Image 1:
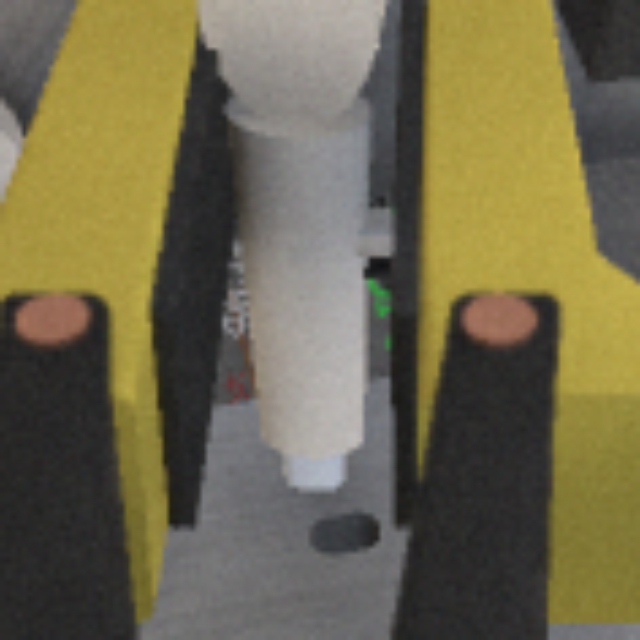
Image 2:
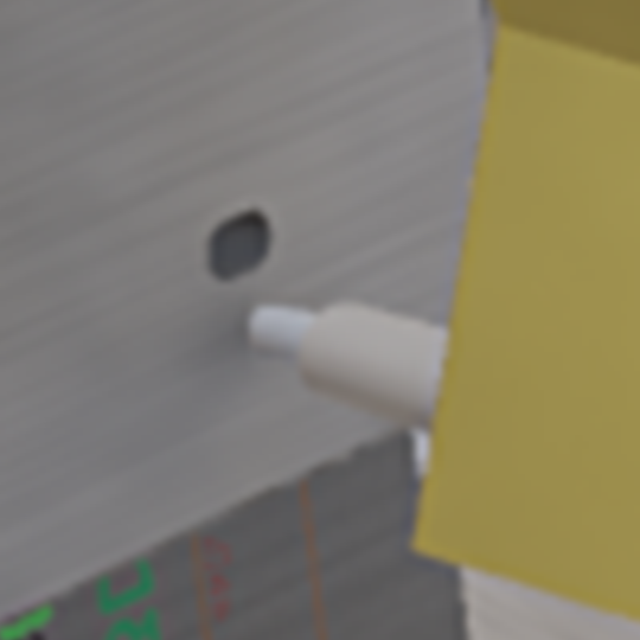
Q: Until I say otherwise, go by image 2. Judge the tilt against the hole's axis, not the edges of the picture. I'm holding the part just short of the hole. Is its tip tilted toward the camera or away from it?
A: Toward the camera.
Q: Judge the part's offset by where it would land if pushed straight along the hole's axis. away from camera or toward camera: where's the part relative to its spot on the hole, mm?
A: away from camera, 3.3 mm
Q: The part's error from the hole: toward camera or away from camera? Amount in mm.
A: Away from camera, 3.3 mm.
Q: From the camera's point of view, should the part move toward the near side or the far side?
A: Toward the near side.
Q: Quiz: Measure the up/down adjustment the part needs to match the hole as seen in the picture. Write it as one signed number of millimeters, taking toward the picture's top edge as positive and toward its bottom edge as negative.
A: +4.9 mm
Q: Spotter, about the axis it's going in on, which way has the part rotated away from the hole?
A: Clockwise
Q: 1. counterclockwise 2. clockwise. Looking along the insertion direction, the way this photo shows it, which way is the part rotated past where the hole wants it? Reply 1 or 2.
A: 2
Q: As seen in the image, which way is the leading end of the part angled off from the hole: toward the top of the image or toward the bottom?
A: top
